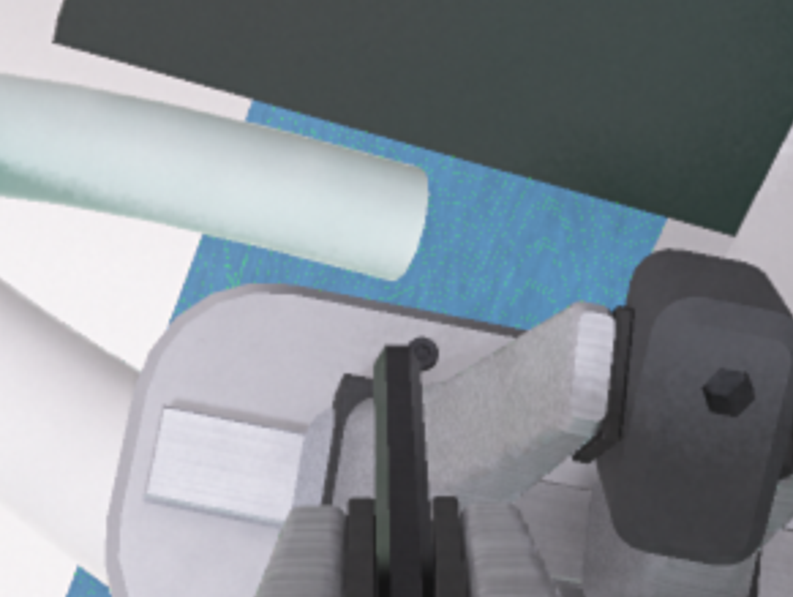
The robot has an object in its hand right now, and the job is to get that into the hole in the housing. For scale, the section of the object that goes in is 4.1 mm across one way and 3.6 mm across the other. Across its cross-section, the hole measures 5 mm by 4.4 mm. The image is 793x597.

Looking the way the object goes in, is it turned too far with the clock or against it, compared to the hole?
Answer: Against it
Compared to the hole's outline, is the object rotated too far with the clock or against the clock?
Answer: against
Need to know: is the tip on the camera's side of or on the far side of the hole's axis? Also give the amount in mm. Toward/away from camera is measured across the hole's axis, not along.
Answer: 12.0 mm to the camera's side
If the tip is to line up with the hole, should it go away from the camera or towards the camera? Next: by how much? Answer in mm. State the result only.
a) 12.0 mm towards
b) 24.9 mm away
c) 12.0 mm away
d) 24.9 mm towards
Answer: c
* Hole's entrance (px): (728, 392)
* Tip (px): (397, 362)
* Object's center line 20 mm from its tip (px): (400, 458)
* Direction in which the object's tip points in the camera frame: [0.05, -0.16, 0.99]
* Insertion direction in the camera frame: [0.05, -0.16, 0.99]
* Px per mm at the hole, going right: 11.2
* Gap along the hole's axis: 4.6 mm
